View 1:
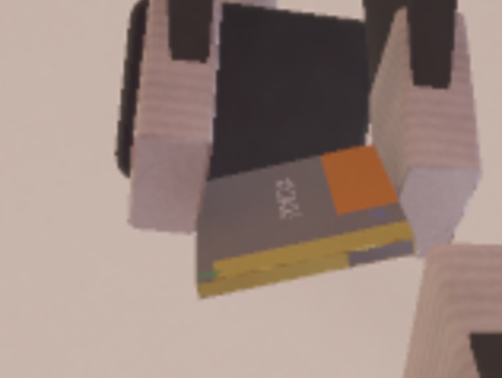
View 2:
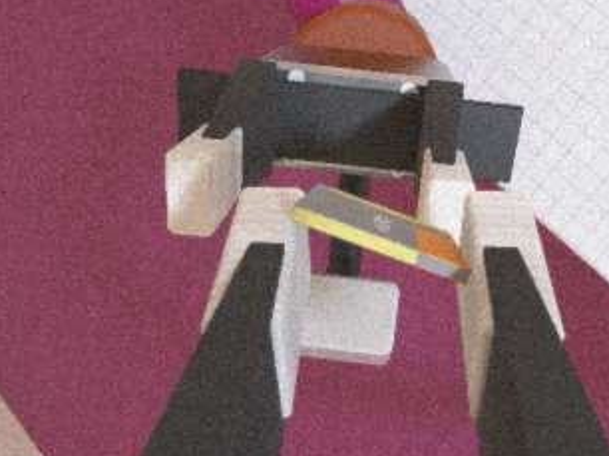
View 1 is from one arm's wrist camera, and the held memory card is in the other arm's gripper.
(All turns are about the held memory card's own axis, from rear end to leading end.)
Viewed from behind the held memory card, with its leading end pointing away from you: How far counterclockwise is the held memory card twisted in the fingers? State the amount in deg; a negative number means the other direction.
-20
